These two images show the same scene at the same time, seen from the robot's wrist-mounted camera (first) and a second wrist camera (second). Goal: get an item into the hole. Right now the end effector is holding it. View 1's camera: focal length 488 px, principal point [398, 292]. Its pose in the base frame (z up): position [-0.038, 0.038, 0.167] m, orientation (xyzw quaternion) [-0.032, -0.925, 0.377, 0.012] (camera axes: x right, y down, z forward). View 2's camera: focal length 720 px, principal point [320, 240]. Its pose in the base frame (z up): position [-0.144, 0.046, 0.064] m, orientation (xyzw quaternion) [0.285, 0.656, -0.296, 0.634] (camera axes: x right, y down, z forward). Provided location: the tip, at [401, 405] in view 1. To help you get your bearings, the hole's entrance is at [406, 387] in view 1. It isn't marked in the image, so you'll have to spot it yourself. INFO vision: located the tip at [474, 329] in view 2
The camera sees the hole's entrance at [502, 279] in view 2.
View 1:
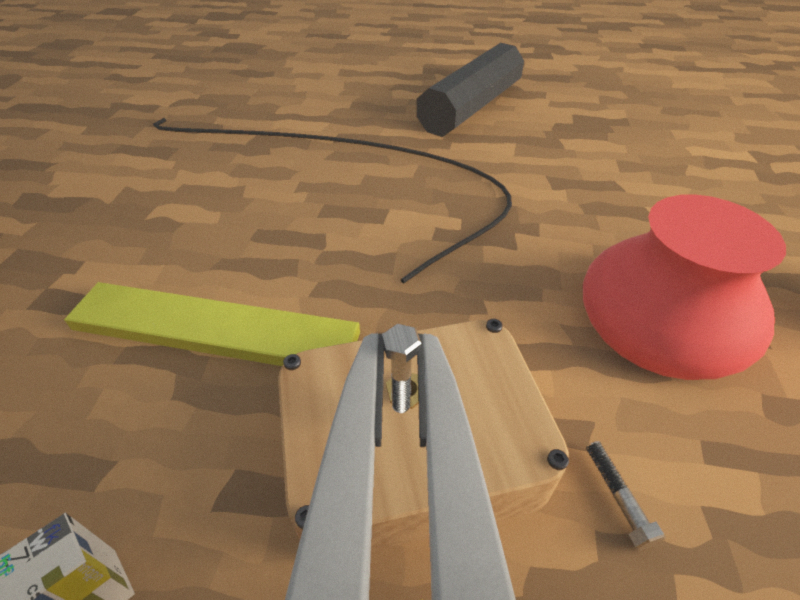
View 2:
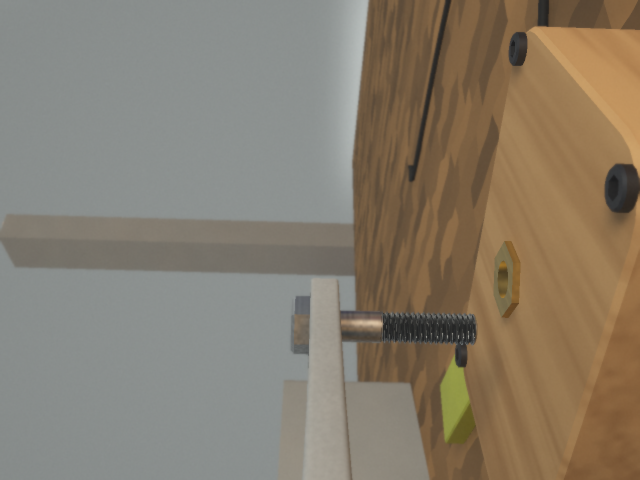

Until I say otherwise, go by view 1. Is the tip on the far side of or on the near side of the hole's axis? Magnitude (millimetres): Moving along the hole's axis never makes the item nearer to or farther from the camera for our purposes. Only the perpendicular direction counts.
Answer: near side, 10.9 mm

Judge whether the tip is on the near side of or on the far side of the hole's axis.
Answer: near side

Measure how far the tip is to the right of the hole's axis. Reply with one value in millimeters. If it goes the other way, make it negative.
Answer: -1.8
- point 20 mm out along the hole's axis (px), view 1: [407, 352]
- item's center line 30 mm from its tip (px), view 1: [401, 346]
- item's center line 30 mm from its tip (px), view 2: [312, 325]
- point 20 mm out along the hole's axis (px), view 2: [400, 276]
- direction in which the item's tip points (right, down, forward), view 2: [1.00, 0.03, 0.02]
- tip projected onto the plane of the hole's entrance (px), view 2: [510, 330]
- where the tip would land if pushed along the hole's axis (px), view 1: [401, 416]
